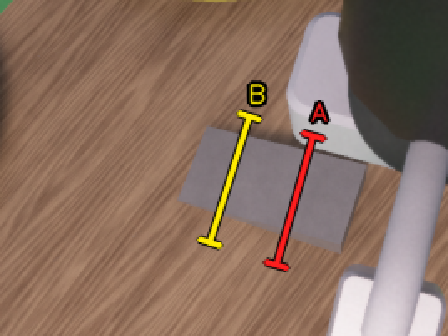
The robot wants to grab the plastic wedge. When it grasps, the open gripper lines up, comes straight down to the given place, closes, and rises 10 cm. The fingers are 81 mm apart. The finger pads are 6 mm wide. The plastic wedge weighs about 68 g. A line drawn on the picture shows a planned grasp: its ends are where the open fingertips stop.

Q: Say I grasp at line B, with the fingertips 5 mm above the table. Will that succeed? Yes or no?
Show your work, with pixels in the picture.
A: Open fingertips: (209, 242) and (249, 116)
Way in: clear.
The fingers overlap it by 4 mm from their tips.
Width at the pads: 49 mm
Once gripped, the pads press on it head-on.
Weight: about 68 g
Center of mass: (293, 192), 40 mm horizontally from the middle of where it's gripped
The pads can hold that.
Answer: Yes
